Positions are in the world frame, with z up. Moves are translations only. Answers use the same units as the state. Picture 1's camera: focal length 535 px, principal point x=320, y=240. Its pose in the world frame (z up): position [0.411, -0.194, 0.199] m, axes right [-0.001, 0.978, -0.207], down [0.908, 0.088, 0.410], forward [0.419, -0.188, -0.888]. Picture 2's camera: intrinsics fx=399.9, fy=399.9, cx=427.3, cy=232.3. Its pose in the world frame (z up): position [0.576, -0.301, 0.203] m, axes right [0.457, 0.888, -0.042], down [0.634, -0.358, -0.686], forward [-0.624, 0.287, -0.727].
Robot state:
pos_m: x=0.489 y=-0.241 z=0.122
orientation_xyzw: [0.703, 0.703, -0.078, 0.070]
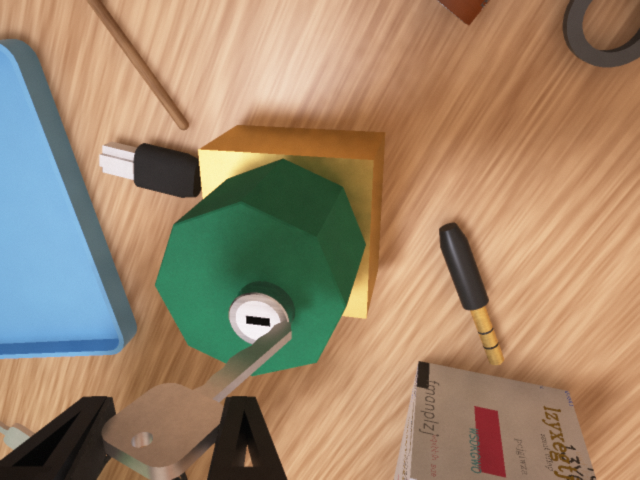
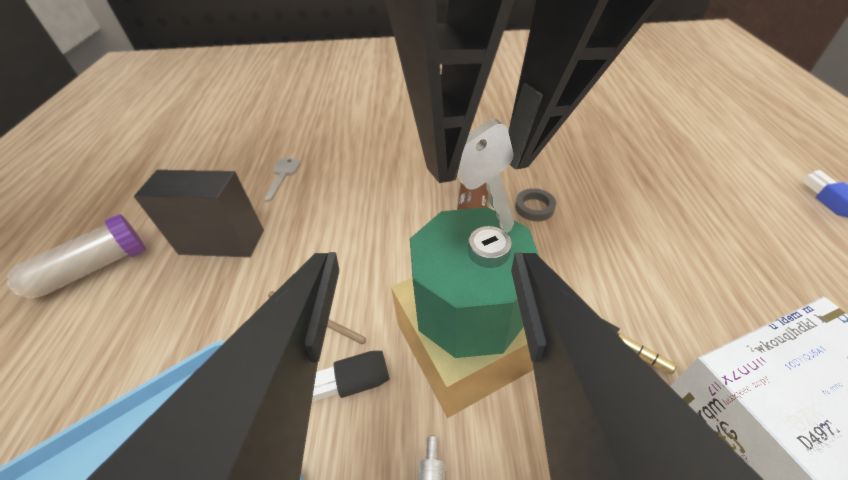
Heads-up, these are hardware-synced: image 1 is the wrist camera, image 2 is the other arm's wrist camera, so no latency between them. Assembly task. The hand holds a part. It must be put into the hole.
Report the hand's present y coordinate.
-0.241

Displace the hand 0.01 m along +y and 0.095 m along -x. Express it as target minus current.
x=-0.095 y=0.010 z=0.000

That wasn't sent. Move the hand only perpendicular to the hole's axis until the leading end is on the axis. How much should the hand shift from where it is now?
x=0.001 y=-0.009 z=0.000
